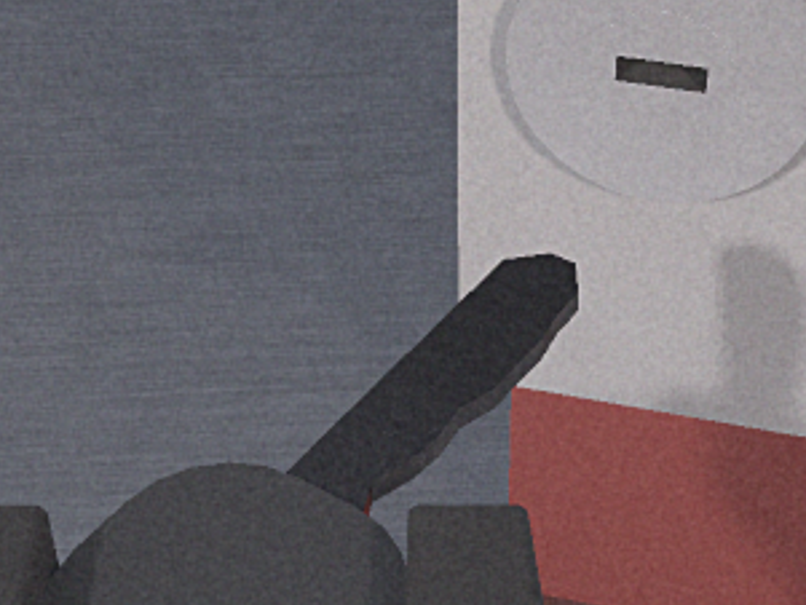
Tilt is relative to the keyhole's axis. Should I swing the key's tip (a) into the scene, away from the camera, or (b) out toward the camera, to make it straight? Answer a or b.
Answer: a
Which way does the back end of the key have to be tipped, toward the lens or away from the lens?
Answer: Toward the lens
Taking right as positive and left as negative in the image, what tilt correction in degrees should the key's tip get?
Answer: -19°
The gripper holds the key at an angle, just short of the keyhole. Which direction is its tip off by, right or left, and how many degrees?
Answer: Right, 19 degrees
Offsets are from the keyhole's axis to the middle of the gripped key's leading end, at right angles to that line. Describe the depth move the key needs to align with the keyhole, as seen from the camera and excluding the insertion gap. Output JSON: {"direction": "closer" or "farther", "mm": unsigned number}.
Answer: {"direction": "closer", "mm": 0.9}
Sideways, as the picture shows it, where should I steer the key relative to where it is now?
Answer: Further right
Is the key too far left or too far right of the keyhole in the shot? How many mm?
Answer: Left, 3.1 mm
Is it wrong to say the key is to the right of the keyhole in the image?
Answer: Yes
